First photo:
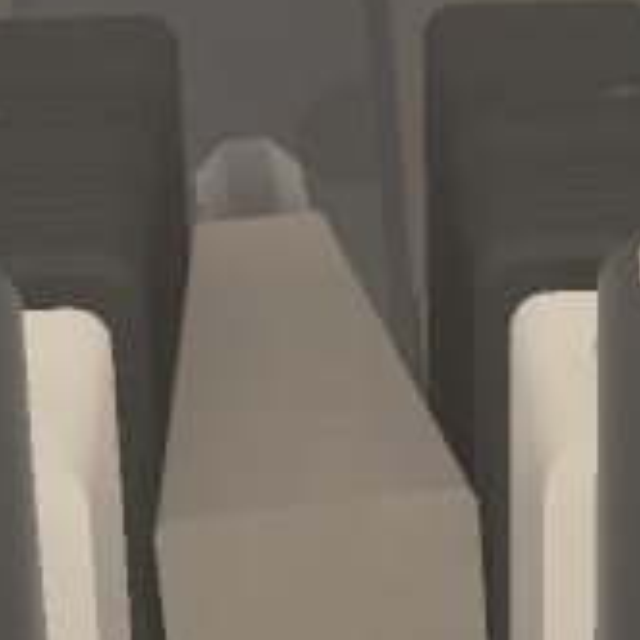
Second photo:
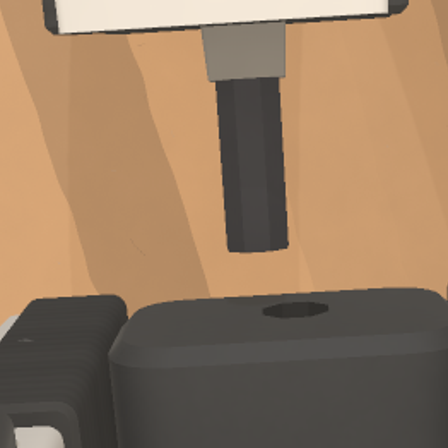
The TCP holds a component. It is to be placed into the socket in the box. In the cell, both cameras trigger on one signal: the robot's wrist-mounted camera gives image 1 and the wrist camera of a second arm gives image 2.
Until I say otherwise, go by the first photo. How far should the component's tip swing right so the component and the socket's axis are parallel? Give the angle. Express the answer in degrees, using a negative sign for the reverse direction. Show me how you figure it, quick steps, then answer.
Tip at (248, 188)
30 mm back along its center line: (292, 442)
If it were straight, that would be at (240, 448)
The difference has a component of 51.4 px right
At about 27.81 px/mm, that's 51.4 / 27.81 = 1.8 mm
Its back end leans asin(1.8 / 30) = 3° that way, so its tip points left
Final answer: +3
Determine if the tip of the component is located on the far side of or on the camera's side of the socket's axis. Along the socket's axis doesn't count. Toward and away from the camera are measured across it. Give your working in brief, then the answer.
The first photo: tip at (248, 188), socket at (252, 208)
The second photo: tip at (258, 248), socket at (295, 309)
Let g be the gap along the axis, d the offset away from the first photo's camera, and s the offset to the right in the first photo
s ≈ -0.2 mm
In the first photo it looks -0.9 mm out along the axis: 0.32 g + 0.95 d = -0.9
In the second photo it looks 5.0 mm out along the axis: 0.97 g - 0.03 d + 0.23 s = 5.0
Solving: g = 5.1 mm, d = -2.7 mm
Final answer: Camera's side
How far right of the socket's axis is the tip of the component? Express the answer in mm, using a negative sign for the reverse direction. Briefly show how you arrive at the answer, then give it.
Tip at (248, 188), socket at (252, 208)
Gap along the axis ≈ 5.1 mm
Pushed straight in, it lands at (249, 155)
Its miss has a component of 4.3 px left
Scale that way ≈ 20.49 px/mm
Offset = 4.3 / 20.49 = 0.2 mm
Final answer: -0.2
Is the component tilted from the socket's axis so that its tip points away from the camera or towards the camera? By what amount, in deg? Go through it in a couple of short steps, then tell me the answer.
If it were straight, the component would be seen about 18° from end-on
It's seen about 18° from end-on
Its back end leans 18 - 18 = 0°
Final answer: 0°
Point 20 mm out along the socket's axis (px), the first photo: (248, 361)
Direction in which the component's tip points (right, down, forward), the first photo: [-0.08, -0.38, 0.92]
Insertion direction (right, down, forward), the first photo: [-0.02, -0.39, 0.92]
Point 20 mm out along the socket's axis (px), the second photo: (281, 52)
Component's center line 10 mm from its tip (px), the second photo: (250, 120)
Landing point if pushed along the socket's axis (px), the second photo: (262, 311)
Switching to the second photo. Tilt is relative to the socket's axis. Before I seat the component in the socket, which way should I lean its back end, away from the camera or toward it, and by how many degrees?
Toward the camera, by 4 degrees.
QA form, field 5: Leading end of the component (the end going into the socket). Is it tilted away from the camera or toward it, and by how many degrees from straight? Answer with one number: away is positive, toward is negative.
-4°
